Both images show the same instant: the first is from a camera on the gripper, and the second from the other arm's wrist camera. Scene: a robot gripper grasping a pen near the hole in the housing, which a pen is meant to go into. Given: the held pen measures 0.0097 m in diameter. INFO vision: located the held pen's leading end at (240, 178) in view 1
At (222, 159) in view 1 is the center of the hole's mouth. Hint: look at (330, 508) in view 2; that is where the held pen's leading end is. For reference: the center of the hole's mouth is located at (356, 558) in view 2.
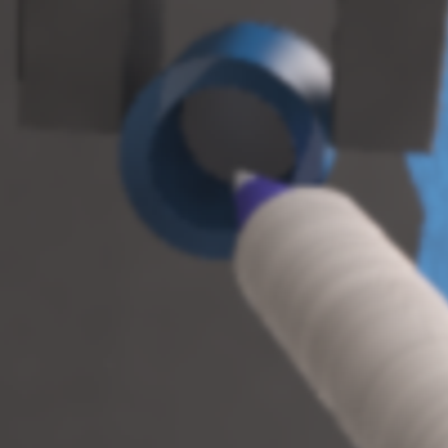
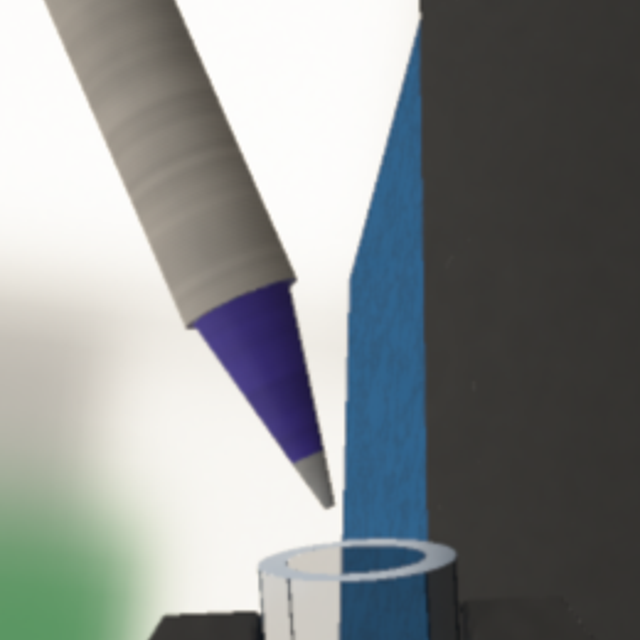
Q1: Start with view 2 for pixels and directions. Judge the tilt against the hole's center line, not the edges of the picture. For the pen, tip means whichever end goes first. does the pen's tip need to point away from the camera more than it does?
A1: yes

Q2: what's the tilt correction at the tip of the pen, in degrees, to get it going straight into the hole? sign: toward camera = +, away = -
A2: -8°

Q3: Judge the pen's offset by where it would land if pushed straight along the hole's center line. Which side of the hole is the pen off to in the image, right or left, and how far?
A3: Left, 2 mm

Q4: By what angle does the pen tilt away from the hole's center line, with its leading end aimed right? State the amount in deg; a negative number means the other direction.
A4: 20

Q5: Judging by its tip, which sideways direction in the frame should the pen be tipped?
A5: Left

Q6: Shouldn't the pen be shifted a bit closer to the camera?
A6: Yes
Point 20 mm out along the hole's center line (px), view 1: (192, 204)
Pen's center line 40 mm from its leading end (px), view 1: (407, 379)
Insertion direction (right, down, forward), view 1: [-0.02, -0.23, 0.97]
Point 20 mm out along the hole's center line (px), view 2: (340, 301)
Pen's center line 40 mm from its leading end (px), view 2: (127, 42)
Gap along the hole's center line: 4 mm
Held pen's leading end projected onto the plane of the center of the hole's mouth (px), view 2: (333, 558)
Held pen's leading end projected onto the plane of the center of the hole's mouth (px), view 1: (244, 169)
